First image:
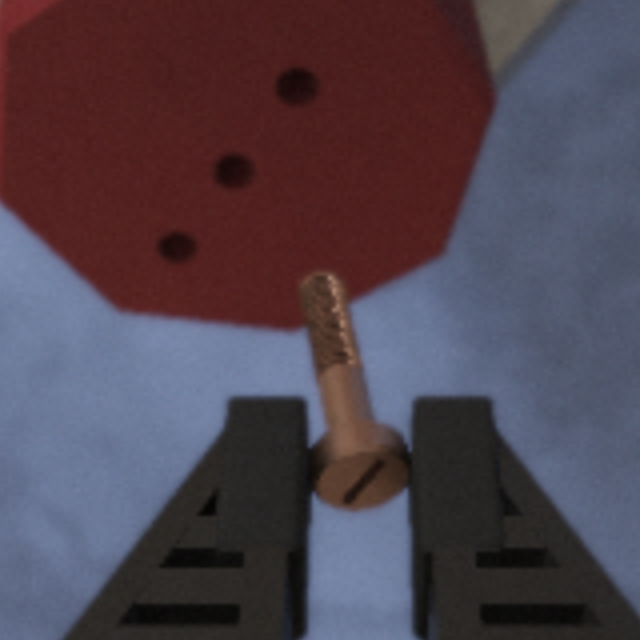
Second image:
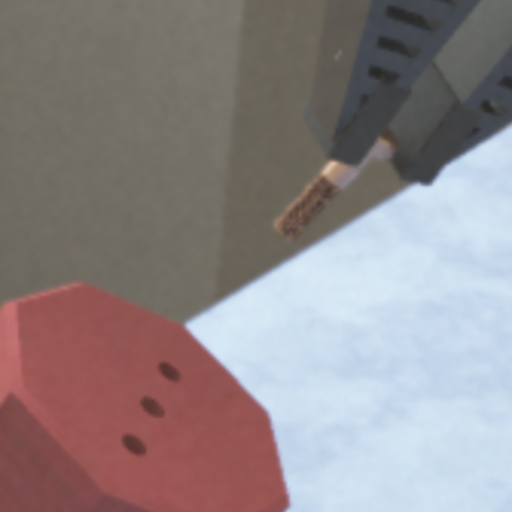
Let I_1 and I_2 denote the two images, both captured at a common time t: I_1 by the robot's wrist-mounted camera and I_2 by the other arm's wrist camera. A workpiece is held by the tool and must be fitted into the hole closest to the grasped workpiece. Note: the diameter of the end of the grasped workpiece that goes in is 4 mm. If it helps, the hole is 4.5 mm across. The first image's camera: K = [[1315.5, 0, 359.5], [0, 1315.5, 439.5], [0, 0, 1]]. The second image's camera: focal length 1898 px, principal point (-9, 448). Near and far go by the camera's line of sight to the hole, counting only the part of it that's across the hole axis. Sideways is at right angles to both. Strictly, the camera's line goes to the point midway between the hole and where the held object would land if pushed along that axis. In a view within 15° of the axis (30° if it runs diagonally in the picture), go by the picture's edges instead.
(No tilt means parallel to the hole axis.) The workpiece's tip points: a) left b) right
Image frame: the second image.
a
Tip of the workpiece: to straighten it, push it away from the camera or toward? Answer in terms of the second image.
Away
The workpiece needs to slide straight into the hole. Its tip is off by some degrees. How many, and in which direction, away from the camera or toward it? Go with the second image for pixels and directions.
3 degrees, toward the camera.
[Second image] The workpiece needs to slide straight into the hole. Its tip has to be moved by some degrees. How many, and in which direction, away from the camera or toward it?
3 degrees, away from the camera.
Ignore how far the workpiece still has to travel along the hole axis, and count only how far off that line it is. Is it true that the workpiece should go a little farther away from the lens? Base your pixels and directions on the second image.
No
